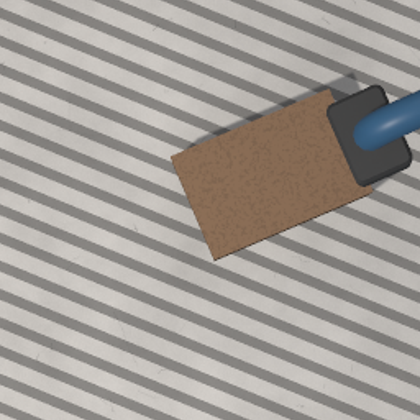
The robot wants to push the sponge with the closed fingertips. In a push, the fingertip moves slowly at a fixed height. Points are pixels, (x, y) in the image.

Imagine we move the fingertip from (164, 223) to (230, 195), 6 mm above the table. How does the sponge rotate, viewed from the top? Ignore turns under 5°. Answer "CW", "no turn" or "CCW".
no turn
